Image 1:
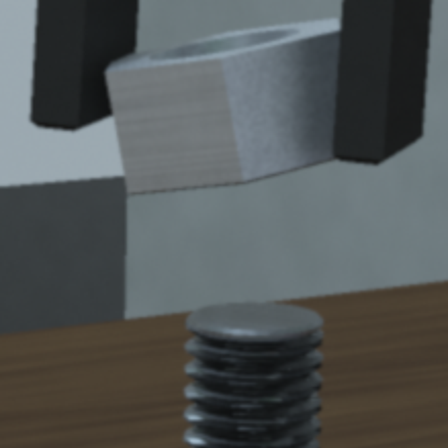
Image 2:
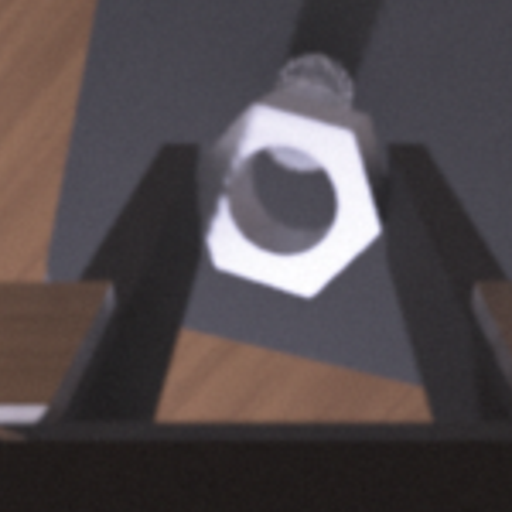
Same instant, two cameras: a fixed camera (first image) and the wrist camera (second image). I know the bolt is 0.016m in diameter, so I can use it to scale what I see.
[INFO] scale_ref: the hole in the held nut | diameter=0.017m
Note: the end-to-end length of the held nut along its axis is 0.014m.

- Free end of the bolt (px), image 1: [255, 316]
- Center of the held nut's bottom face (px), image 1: [246, 165]
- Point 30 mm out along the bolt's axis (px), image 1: [260, 51]
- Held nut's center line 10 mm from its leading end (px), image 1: [230, 76]
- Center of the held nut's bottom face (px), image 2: [303, 179]
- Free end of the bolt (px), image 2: [306, 127]
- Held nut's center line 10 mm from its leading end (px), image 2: [288, 195]
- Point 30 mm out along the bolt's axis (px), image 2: [299, 163]
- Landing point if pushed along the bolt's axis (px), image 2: [307, 156]
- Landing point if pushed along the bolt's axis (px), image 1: [243, 325]
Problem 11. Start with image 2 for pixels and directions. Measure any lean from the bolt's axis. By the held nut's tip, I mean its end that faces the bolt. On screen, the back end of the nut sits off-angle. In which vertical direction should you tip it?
Up
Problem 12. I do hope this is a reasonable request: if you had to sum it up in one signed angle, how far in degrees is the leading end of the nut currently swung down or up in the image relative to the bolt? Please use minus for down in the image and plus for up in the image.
+2°
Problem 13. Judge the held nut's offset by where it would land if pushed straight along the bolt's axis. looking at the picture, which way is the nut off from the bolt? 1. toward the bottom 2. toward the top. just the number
1
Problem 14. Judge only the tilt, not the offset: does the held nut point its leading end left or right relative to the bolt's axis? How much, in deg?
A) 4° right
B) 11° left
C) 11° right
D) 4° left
C
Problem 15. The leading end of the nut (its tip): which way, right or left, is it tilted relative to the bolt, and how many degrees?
Right, 11°
